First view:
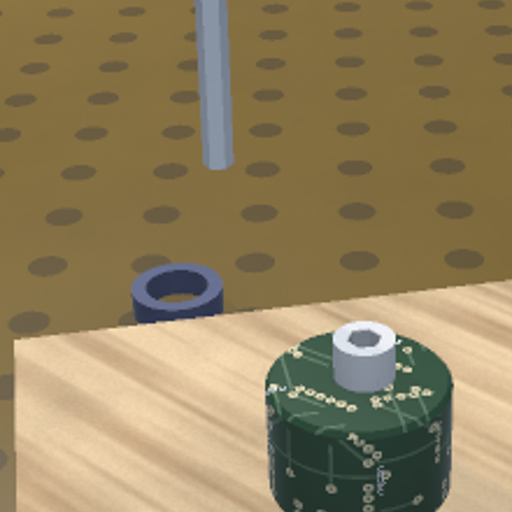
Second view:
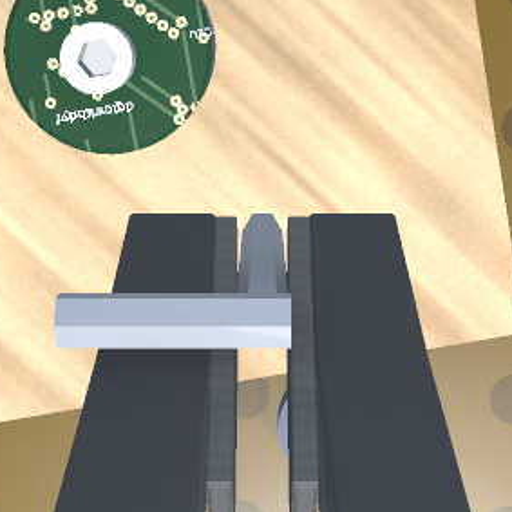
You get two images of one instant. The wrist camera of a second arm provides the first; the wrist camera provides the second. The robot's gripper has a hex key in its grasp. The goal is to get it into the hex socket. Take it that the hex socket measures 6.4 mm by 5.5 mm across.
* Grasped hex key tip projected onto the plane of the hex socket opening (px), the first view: (225, 274)
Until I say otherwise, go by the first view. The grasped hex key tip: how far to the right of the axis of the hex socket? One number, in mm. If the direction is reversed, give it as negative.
-26.0
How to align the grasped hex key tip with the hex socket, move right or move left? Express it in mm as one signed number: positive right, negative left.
26.0
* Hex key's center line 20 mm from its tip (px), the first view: (213, 66)
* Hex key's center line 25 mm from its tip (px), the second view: (262, 261)
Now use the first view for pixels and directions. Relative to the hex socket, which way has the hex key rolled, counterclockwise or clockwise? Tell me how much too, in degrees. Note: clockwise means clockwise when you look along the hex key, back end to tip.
Clockwise, 10°
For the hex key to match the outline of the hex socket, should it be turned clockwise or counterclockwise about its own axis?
Counterclockwise
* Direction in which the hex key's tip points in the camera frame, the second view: [0.00, -0.11, 0.99]
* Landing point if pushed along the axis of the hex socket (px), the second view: (260, 208)
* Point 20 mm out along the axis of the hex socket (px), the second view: (80, 61)
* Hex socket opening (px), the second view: (96, 58)
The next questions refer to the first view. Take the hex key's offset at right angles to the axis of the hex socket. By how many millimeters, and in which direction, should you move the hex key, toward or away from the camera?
24.5 mm toward the camera
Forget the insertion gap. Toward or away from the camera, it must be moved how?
Toward the camera
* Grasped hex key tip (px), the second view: (262, 230)
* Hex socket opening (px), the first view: (364, 338)
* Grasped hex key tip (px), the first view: (218, 165)
